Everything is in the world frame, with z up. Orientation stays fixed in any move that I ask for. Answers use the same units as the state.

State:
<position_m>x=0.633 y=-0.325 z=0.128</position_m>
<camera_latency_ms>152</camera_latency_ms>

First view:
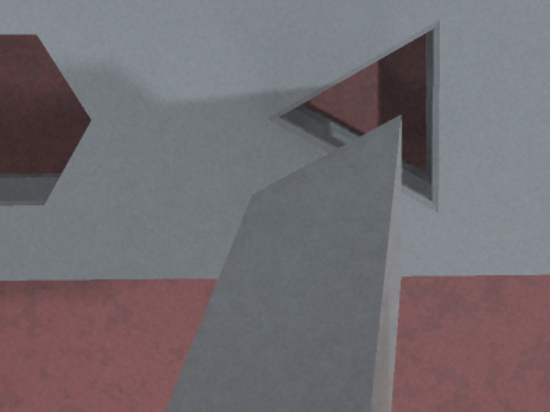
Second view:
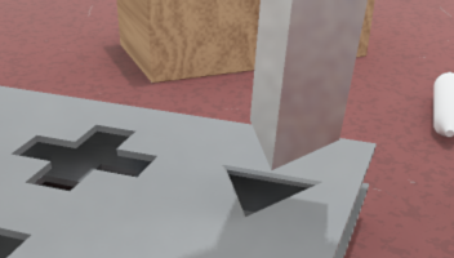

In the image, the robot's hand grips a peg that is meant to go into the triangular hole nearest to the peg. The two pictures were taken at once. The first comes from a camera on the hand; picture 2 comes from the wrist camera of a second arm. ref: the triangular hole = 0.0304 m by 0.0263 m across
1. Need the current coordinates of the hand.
x=0.633 y=-0.325 z=0.128

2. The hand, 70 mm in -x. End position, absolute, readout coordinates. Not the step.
x=0.563 y=-0.325 z=0.128

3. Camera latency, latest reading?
152 ms
